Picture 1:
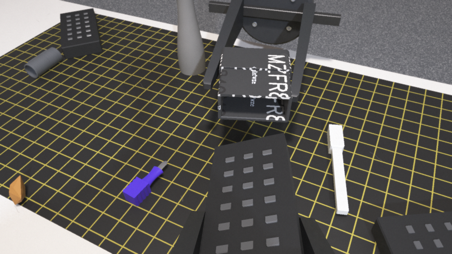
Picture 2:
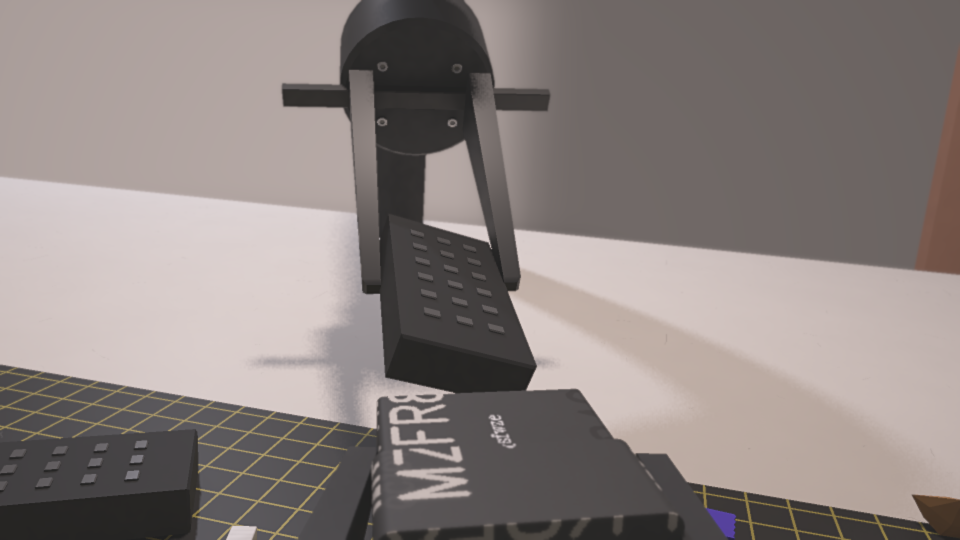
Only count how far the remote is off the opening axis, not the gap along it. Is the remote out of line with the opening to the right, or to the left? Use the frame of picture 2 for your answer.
right

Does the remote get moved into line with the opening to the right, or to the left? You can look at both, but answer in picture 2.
left

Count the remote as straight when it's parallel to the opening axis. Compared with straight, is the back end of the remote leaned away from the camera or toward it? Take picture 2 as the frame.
Toward the camera

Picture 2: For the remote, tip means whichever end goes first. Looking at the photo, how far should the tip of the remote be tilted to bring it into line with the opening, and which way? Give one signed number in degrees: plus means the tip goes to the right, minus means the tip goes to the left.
4°

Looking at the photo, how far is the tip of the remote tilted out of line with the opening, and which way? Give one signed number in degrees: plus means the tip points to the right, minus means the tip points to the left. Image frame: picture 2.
-4°
